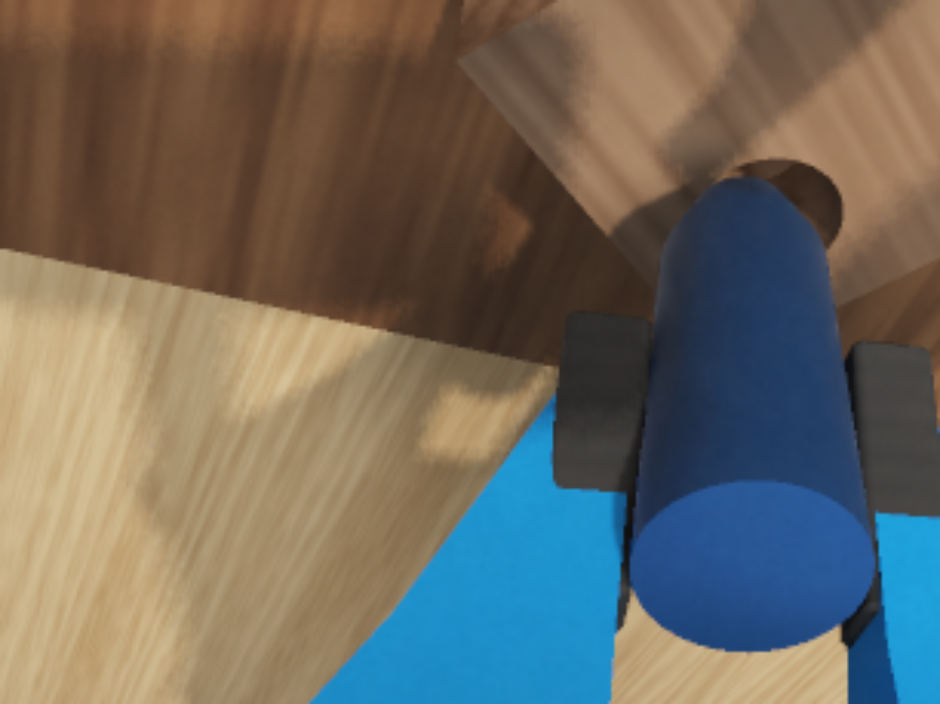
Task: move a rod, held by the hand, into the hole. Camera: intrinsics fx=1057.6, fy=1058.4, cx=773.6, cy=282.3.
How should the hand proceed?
Tilt the rod's back end 5° right and 10° to the far side, pivoting on its leading end. Move the rod 3 mm right and 8 mm to the far side. Then push it straight in.
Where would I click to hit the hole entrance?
(769,221)
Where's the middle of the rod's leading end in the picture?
(742,221)
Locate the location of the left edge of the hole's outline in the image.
(695,238)
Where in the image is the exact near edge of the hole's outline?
(755,160)
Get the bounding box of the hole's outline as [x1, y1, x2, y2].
[693, 158, 843, 278]
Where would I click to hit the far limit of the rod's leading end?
(751,264)
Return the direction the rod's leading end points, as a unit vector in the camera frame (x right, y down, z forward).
[-0.04, -0.54, 0.84]
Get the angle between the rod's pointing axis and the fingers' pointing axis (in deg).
21°
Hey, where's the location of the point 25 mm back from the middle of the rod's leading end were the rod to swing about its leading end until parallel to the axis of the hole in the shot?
(776,384)
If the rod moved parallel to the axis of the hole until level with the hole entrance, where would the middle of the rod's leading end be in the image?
(732,176)
